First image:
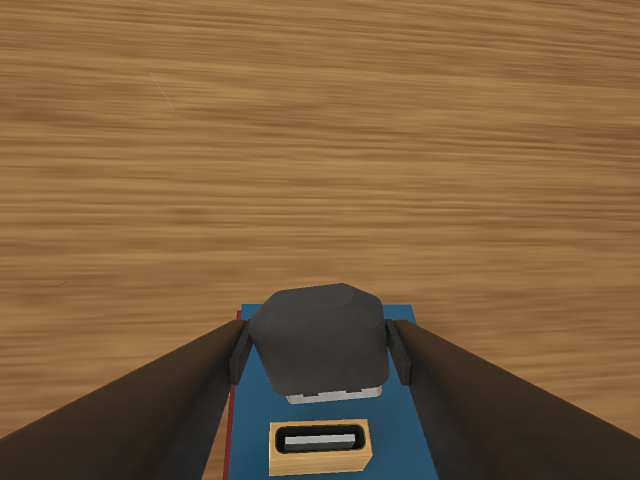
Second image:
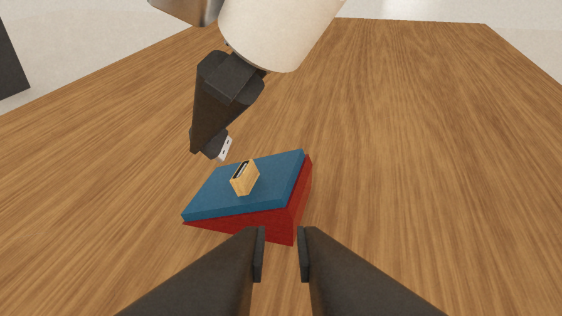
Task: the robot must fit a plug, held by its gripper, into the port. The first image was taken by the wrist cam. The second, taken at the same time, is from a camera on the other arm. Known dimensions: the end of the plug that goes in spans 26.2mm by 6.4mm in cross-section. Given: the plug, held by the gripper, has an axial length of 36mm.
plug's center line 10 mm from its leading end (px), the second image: x=217, y=143
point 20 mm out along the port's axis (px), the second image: x=230, y=149

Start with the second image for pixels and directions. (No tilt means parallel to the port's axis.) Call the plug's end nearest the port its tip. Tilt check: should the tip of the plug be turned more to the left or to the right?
left

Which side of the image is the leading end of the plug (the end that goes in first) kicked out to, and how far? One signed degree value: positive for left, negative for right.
-18°
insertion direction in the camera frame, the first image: [-0.11, 0.70, 0.71]
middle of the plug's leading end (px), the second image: x=226, y=150
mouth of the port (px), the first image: x=320, y=438
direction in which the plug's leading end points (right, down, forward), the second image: [0.60, 0.60, 0.53]
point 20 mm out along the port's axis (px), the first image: x=329, y=412
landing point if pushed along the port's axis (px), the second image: x=235, y=169

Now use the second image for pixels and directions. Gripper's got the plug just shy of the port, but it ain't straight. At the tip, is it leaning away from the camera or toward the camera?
Away

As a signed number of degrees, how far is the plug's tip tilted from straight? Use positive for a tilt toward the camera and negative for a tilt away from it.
-6°
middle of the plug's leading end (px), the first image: x=334, y=390

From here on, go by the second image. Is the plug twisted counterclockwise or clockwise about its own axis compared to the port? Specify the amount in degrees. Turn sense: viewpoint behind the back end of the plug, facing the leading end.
clockwise, 5 degrees
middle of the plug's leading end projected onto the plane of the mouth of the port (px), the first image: x=325, y=416
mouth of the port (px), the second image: x=241, y=169

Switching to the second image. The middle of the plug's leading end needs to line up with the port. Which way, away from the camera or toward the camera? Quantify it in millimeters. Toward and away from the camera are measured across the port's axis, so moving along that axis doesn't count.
toward, 5 mm

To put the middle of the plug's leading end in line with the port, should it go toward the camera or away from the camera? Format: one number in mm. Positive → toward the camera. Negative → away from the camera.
5

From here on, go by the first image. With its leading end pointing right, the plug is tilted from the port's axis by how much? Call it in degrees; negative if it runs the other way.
19

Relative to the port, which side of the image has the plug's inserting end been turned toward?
Right
